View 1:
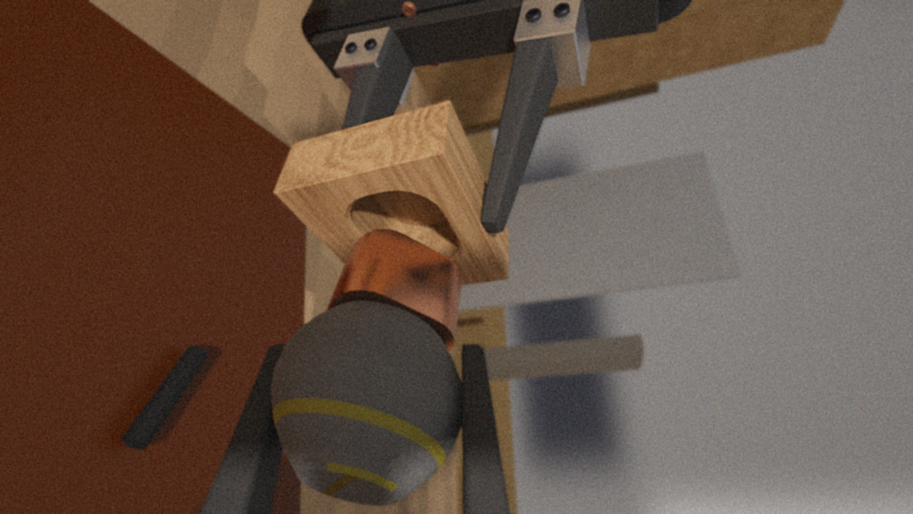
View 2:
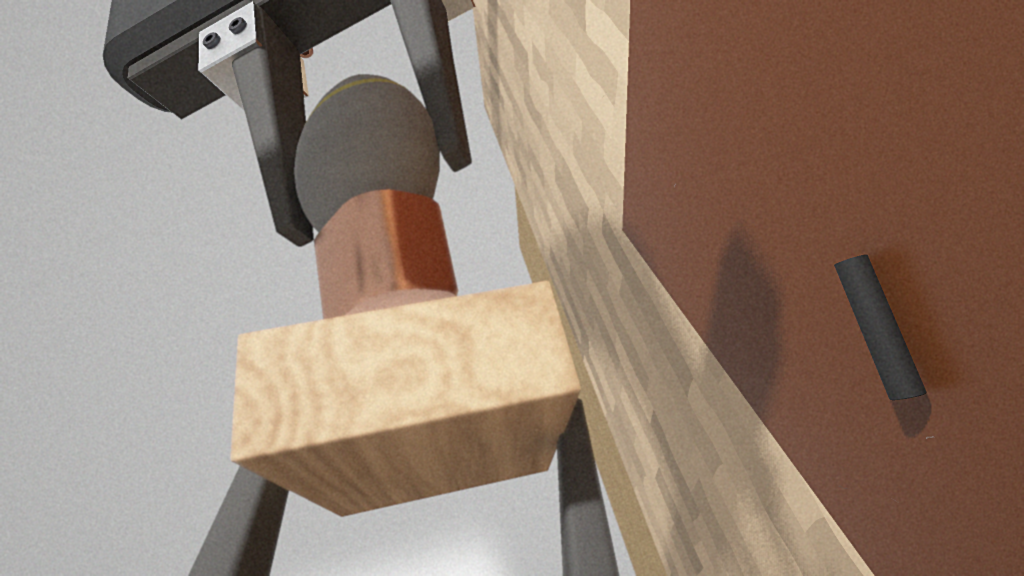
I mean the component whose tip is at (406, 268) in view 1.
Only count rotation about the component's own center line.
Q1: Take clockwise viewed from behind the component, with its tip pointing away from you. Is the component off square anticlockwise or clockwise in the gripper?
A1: Clockwise

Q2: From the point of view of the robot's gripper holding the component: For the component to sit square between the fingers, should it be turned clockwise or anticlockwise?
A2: Anticlockwise

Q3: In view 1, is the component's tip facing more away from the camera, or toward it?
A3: Away

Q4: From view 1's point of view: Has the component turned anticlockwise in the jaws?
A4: No
